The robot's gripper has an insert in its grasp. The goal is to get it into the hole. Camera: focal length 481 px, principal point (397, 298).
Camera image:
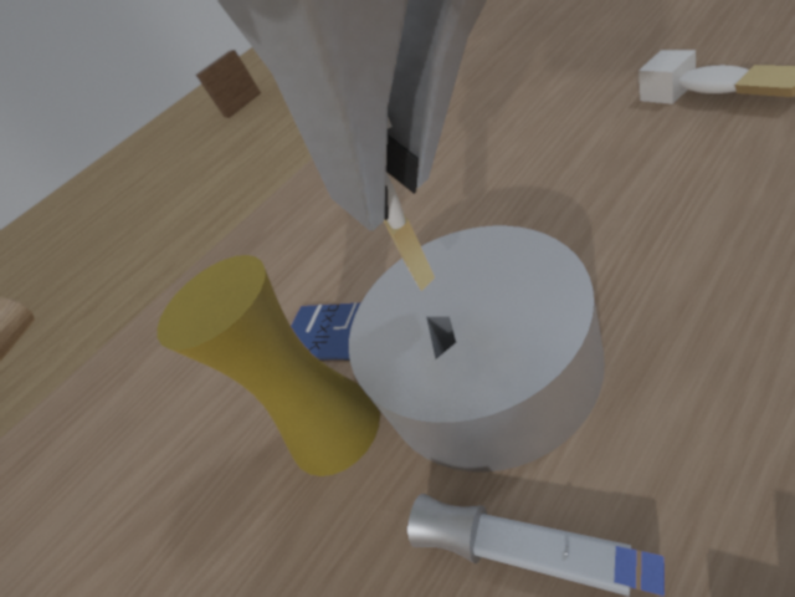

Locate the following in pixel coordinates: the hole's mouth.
(441, 333)
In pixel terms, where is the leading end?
(421, 274)
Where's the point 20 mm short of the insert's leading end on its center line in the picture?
(395, 220)
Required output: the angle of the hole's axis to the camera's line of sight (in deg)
43°
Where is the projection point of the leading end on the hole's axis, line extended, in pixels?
(423, 298)
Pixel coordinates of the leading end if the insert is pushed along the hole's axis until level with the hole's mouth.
(439, 308)
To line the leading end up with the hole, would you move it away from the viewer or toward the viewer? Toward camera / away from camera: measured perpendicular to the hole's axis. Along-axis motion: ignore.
toward
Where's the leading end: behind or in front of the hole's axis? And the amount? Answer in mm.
behind, 10.0 mm
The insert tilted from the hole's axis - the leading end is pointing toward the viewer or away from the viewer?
toward
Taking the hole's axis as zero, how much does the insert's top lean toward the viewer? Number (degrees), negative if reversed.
-4
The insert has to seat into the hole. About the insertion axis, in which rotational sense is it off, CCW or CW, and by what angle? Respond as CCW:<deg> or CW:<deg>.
CCW:12
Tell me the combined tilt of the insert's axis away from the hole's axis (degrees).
4°
